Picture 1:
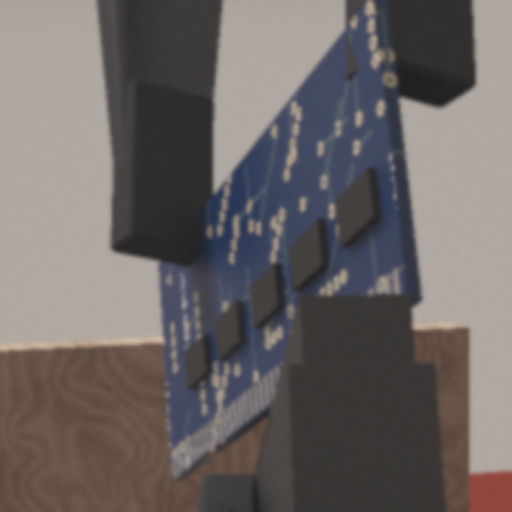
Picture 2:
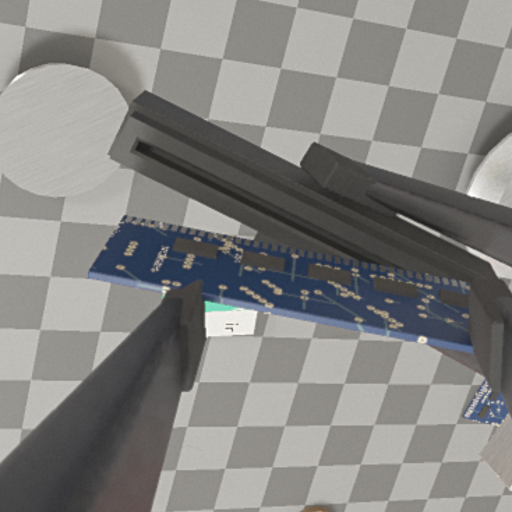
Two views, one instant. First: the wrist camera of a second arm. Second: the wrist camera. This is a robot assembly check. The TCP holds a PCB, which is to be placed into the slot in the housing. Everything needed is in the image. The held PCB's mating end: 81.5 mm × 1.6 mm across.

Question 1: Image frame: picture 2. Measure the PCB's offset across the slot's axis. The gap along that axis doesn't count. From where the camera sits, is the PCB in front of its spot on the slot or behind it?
behind
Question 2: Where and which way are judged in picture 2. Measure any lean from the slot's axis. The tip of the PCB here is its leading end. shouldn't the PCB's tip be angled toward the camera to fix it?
no
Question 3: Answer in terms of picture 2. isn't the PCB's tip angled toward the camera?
yes
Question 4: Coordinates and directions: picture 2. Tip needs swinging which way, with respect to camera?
Away from the camera.
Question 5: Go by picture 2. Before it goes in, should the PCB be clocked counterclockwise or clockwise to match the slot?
clockwise
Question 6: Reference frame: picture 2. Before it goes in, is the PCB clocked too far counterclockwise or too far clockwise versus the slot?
counterclockwise
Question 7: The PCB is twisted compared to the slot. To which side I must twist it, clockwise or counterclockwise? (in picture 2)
Clockwise
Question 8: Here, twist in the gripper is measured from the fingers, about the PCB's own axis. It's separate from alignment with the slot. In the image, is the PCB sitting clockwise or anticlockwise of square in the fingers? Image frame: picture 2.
clockwise
